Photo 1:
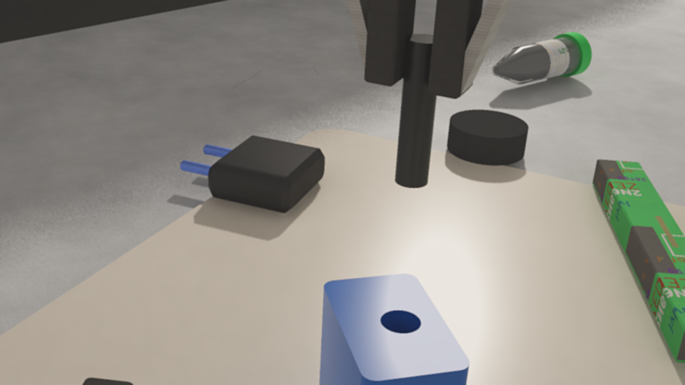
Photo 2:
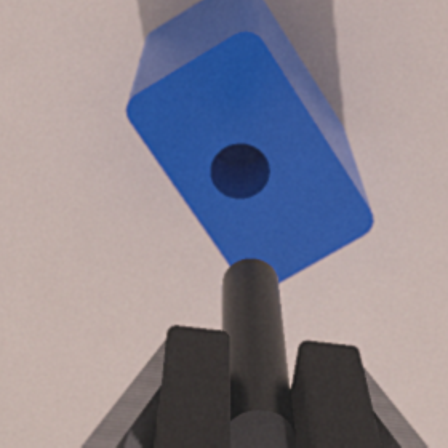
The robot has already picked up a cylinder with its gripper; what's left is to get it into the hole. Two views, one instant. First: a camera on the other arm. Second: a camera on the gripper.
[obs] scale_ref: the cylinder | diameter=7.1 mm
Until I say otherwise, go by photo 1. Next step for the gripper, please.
It's lined up and straight, so push it straight in.
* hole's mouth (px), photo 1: (400, 321)
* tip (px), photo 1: (411, 181)
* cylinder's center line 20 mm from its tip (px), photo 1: (419, 91)
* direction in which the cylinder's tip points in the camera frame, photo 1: [-0.05, 0.90, 0.43]
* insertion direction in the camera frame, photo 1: [-0.05, 0.90, 0.44]
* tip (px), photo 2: (250, 283)
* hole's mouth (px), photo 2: (240, 171)
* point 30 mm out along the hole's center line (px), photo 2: (243, 259)
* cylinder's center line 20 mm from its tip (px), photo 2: (255, 375)
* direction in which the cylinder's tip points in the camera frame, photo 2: [-0.02, -0.28, 0.96]
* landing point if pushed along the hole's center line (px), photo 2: (244, 174)
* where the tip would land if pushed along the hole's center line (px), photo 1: (398, 319)
